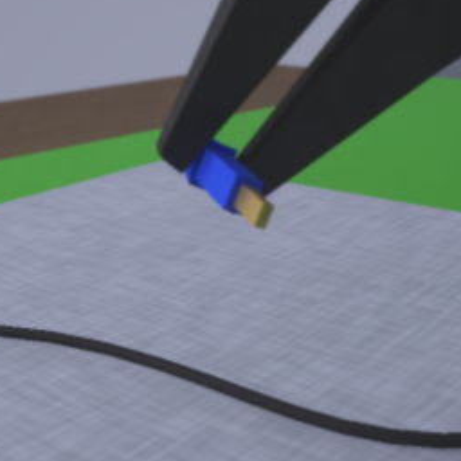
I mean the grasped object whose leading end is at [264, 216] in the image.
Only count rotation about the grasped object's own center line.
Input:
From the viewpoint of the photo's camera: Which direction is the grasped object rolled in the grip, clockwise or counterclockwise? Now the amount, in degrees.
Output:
18 deg counterclockwise
